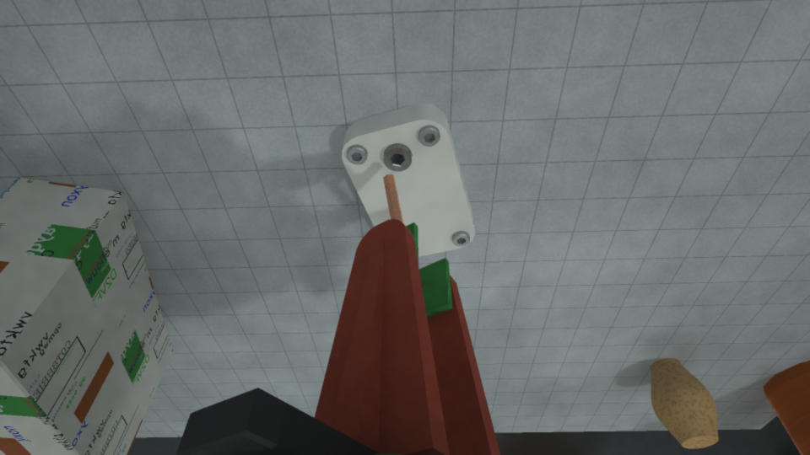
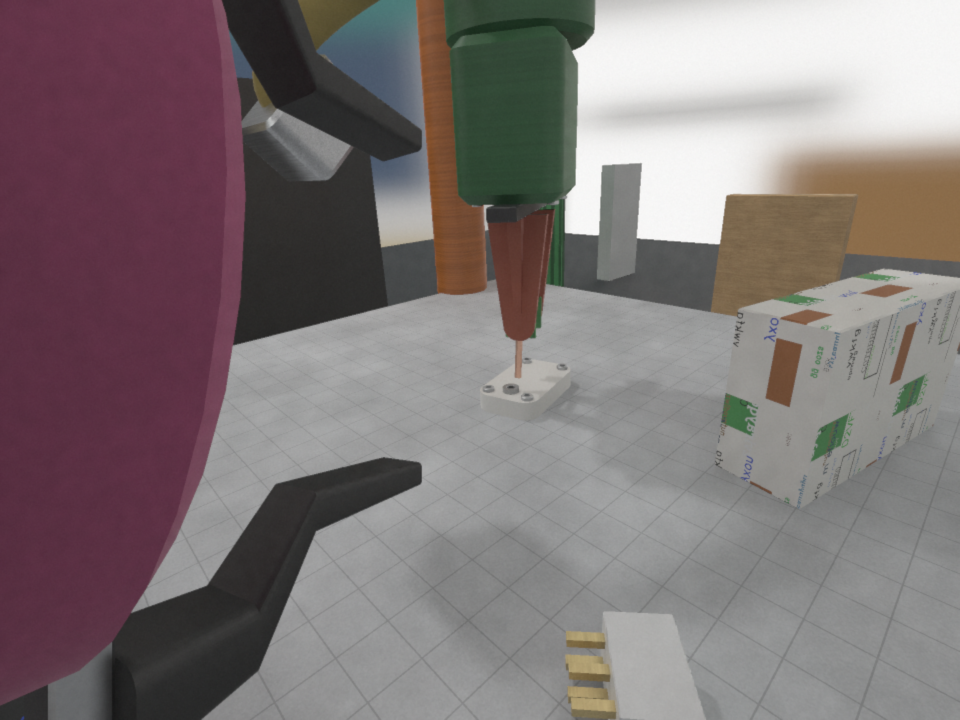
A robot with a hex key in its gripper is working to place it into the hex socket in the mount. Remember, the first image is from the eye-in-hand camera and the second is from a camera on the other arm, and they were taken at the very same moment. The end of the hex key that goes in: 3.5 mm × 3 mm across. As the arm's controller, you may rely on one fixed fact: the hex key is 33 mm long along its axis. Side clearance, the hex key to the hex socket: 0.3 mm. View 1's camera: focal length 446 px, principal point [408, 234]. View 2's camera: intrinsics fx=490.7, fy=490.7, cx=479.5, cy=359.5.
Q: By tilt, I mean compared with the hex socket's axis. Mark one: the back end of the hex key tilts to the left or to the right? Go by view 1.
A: right
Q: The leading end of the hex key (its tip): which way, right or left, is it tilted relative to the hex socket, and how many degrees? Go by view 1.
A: Left, 11°
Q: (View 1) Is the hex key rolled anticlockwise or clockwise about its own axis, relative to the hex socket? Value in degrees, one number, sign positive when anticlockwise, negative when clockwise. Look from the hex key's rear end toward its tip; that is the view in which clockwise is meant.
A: +1
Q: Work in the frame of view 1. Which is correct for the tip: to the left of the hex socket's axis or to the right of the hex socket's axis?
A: Left
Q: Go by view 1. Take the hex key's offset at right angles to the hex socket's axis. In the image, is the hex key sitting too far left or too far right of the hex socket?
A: Left
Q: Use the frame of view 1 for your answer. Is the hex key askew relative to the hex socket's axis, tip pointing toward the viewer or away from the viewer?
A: Toward
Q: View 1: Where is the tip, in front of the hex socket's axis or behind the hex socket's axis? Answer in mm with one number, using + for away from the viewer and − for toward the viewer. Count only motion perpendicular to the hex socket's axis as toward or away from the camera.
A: +2.9
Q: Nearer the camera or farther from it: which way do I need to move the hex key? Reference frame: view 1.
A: Nearer the camera.
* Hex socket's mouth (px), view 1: [397, 160]
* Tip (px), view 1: [388, 177]
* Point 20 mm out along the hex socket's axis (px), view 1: [396, 202]
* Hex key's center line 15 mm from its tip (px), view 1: [396, 218]
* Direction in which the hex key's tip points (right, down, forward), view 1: [-0.17, -0.83, 0.53]
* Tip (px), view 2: [518, 377]
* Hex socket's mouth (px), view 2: [510, 386]
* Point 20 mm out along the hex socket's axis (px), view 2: [509, 350]
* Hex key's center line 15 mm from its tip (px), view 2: [518, 348]
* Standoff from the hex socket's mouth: 4.9 mm
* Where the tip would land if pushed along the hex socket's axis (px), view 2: [518, 386]
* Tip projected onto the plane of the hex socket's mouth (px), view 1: [389, 167]
